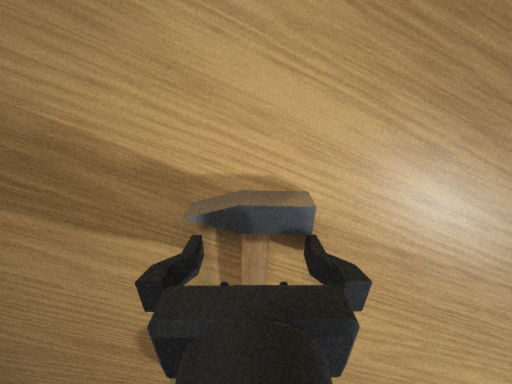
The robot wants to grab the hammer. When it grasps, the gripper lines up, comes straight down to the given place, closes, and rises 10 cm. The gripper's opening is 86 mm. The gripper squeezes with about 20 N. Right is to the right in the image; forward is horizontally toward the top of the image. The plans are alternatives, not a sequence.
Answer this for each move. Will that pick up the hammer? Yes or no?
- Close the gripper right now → Yes
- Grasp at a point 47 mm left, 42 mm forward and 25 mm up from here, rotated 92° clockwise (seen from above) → No
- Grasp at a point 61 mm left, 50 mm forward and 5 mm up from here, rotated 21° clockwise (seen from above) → No
